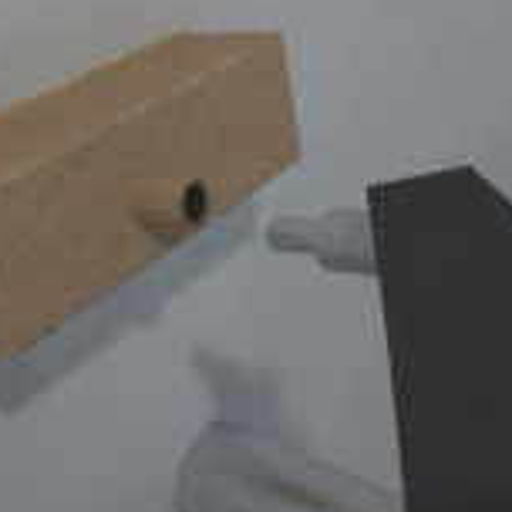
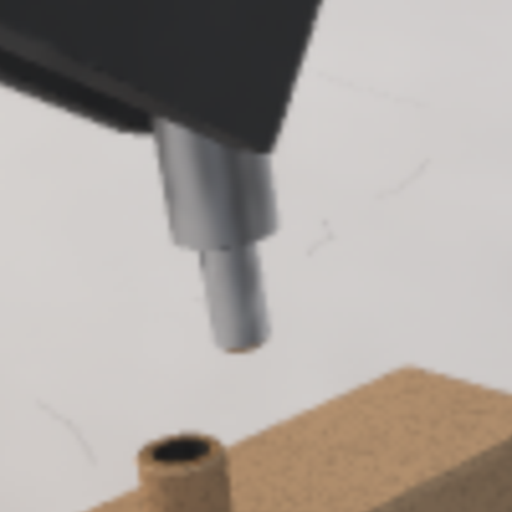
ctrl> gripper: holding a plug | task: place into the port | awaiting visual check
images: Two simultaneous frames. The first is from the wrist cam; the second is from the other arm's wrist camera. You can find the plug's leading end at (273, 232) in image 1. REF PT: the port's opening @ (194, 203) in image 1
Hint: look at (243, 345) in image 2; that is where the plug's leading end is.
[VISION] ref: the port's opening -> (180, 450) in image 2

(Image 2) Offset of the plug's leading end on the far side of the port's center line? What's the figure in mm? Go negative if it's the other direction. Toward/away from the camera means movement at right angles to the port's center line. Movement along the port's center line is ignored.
-2.0

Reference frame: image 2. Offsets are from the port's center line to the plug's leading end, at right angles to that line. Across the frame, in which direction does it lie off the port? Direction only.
right

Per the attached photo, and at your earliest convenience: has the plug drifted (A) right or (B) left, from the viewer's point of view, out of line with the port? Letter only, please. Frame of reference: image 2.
A

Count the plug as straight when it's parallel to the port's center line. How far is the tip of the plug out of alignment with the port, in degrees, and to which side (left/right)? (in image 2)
2 degrees, right

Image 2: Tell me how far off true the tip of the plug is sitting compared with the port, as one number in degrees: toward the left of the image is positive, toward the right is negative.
-2°

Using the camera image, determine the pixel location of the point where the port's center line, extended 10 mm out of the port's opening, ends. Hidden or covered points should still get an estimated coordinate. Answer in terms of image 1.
(247, 208)

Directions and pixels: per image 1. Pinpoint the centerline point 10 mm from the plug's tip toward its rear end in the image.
(327, 238)

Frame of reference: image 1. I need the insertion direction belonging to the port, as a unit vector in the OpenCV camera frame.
[-0.80, 0.05, 0.59]

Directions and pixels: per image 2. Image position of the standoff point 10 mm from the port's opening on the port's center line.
(167, 354)

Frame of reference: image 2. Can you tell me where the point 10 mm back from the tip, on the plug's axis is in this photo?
(227, 242)

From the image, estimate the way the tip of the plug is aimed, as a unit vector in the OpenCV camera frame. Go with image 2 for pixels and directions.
[0.12, 0.86, 0.50]

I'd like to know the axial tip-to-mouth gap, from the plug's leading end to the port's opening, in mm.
10.8

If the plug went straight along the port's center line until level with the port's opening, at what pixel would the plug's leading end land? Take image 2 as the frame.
(254, 450)

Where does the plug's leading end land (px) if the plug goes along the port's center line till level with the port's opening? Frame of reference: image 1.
(216, 227)
